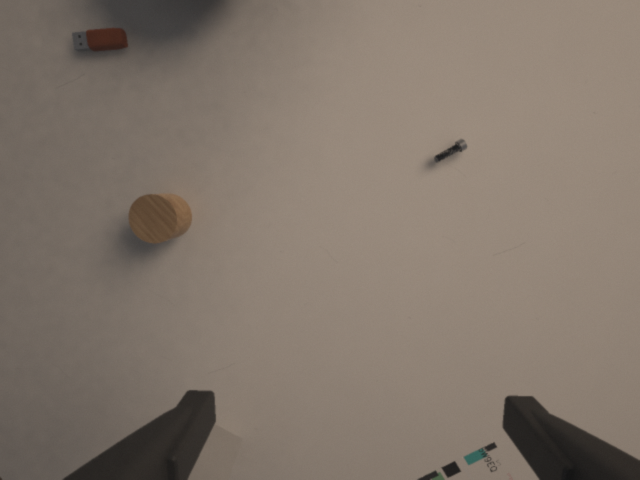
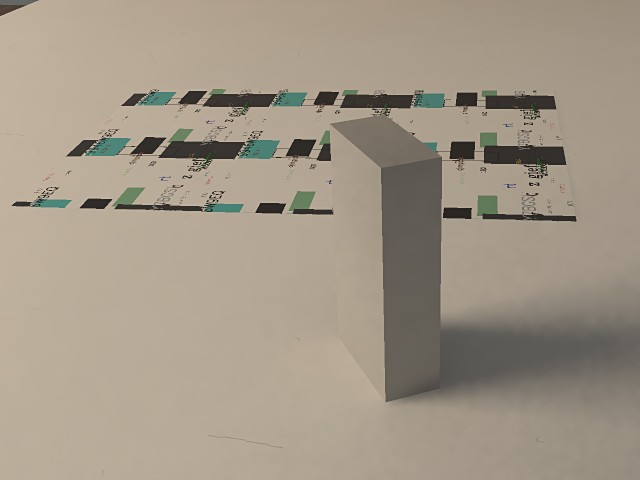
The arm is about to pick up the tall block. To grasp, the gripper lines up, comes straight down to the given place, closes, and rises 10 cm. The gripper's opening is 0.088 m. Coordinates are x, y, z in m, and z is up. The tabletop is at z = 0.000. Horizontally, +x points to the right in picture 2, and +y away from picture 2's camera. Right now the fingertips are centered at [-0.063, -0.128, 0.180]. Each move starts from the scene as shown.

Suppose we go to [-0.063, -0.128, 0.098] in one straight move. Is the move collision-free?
Yes

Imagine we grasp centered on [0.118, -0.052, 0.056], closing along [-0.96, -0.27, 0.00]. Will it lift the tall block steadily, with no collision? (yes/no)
no

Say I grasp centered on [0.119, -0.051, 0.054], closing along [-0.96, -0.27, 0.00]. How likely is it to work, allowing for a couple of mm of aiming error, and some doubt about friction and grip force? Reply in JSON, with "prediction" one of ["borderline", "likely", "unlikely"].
{"prediction": "borderline"}
